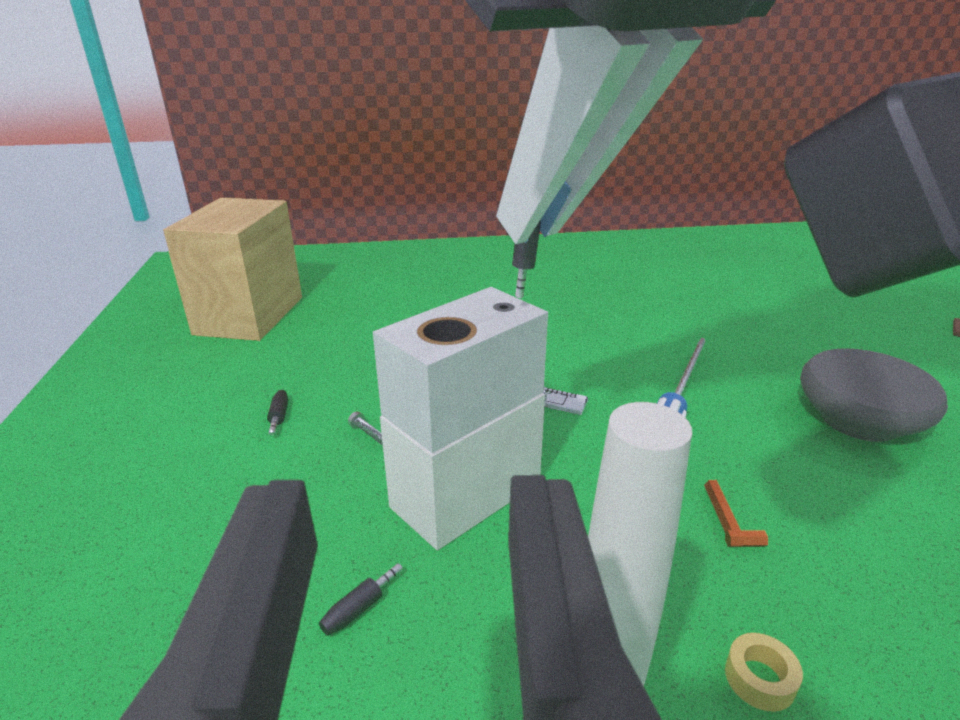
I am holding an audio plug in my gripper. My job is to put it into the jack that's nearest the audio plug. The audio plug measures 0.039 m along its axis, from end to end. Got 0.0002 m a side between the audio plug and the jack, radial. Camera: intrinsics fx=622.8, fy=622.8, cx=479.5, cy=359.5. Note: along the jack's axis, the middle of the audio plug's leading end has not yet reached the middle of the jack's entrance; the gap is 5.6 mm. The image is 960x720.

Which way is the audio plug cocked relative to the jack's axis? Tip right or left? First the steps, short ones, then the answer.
Tip at (519, 296)
20 mm back along its center line: (525, 251)
If it were straight, that would be at (520, 251)
The difference has a component of 4.4 px right
At about 2.52 px/mm, that's 4.4 / 2.52 = 1.7 mm
Its tail end leans asin(1.7 / 20) = 5° that way, so its tip points left
Final answer: left

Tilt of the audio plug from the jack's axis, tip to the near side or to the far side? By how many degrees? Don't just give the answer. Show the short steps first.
If it were straight, the audio plug would be seen about 65° from end-on
It's seen about 66° from end-on
Its tail end leans 66 - 65 = 1° to the far side, so its tip points to the near side
Final answer: near side, 1°

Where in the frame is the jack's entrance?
(503, 307)

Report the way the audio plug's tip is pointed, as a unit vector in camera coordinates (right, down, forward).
[-0.09, 0.86, 0.50]

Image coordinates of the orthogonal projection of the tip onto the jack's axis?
(503, 294)

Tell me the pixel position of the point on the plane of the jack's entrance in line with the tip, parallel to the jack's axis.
(519, 309)
